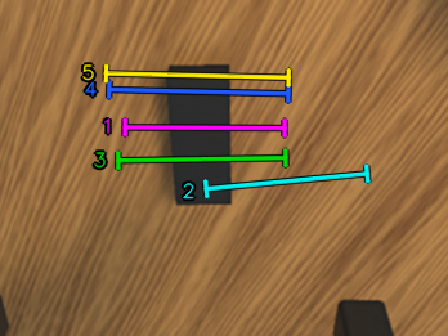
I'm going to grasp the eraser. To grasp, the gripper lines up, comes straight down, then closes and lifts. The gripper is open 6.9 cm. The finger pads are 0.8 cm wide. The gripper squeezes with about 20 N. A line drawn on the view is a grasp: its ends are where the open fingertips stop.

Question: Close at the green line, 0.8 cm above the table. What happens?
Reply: It's held firmly, and lifts cleanly.
